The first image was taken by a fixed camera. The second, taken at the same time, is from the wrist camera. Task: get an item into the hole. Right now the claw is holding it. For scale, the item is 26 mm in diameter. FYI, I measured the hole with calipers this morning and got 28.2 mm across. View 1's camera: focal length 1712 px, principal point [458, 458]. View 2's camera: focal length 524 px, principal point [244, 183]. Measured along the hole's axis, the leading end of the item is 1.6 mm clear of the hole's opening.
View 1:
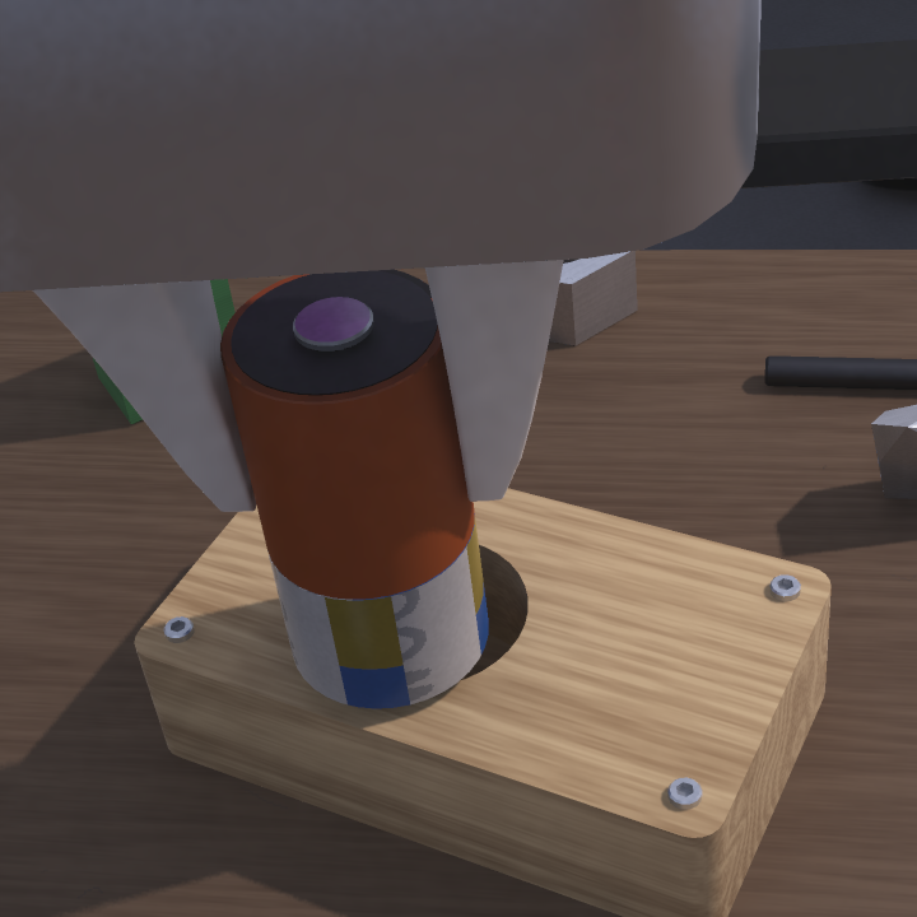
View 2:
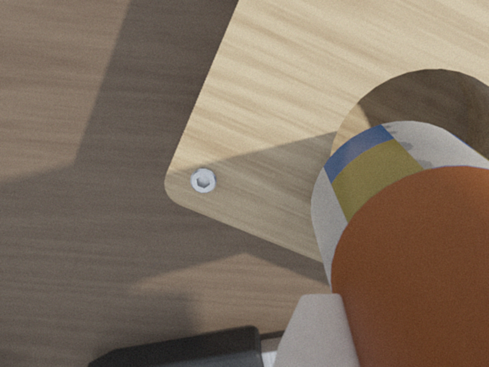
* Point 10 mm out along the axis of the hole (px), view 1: [415, 556]
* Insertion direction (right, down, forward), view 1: [0.10, 0.75, 0.65]
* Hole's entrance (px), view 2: [422, 163]
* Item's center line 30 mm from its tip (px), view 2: [478, 324]
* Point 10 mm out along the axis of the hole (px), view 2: [446, 187]
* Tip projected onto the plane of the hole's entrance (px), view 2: [393, 199]
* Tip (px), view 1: [390, 634]
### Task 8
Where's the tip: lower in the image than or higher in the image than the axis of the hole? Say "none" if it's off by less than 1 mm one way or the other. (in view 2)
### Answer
Lower
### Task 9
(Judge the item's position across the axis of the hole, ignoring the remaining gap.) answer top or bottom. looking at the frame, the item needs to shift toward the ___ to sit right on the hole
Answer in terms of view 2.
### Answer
top
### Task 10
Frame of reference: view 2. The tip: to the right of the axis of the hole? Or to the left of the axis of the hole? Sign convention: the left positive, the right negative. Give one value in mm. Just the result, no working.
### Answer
3.9
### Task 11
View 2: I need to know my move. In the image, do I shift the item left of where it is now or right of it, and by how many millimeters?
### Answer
Right of it, 3.9 mm
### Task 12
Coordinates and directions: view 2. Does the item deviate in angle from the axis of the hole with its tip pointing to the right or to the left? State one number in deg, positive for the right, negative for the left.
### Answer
0
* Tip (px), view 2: [396, 203]
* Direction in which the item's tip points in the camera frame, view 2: [0.00, -0.36, 0.93]
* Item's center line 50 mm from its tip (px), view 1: [334, 328]
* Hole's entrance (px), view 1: [423, 609]
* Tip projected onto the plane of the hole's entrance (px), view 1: [392, 643]
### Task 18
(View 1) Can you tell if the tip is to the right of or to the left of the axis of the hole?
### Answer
Left
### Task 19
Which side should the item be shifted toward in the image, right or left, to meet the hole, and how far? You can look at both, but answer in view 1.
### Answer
Right, 4.9 mm
